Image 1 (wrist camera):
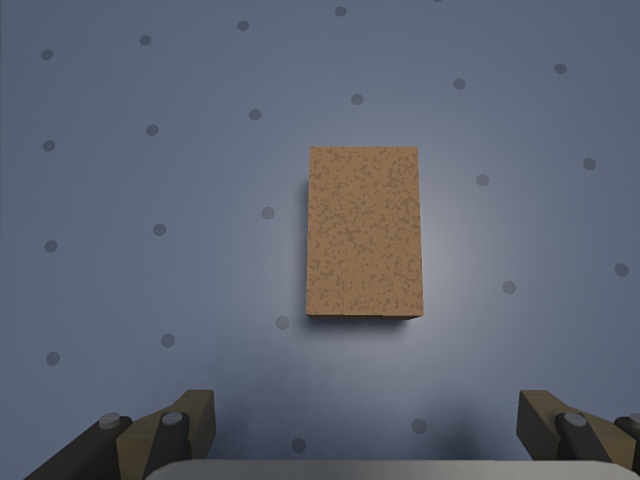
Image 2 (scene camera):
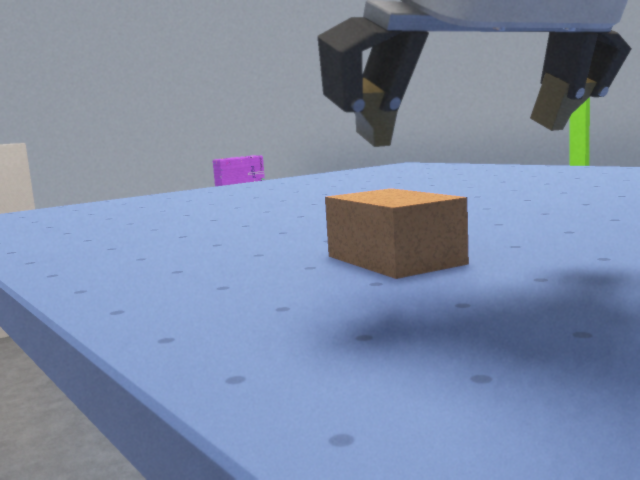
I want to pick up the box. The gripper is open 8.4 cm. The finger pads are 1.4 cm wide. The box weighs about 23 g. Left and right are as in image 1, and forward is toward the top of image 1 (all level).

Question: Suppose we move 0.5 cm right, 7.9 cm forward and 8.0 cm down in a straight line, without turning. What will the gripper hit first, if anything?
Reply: The table
